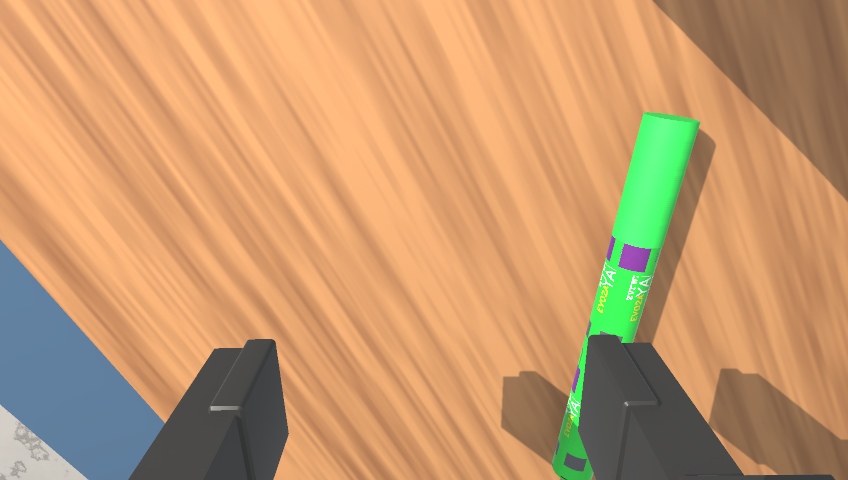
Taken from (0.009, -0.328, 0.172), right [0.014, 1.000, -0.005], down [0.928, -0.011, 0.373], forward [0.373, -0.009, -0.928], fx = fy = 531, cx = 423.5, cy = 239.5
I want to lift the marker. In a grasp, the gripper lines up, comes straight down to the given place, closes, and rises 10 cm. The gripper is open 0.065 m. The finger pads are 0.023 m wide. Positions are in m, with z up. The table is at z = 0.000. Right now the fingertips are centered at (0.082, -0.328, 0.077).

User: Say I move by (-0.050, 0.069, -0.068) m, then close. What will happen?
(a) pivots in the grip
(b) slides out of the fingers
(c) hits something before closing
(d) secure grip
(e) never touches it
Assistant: d

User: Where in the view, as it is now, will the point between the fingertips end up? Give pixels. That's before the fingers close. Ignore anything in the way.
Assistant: (656, 104)
